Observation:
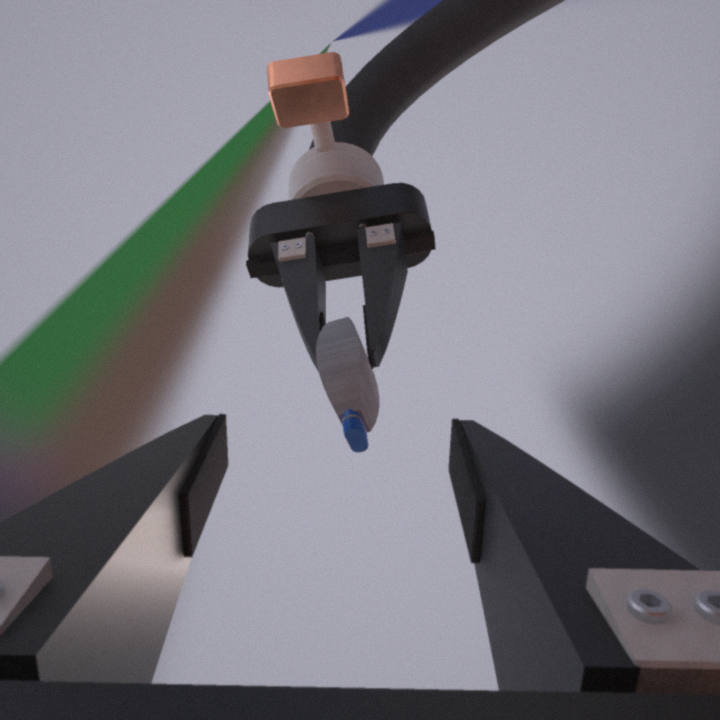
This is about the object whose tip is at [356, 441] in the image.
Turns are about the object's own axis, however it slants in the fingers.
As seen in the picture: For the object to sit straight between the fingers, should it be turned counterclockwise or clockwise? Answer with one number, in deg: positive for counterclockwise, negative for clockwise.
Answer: -7
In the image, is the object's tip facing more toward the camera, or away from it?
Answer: Toward
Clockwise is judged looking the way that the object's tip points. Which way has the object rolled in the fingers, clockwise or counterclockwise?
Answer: Clockwise
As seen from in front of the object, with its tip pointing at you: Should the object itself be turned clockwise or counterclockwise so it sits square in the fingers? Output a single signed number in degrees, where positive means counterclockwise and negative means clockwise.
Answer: -7
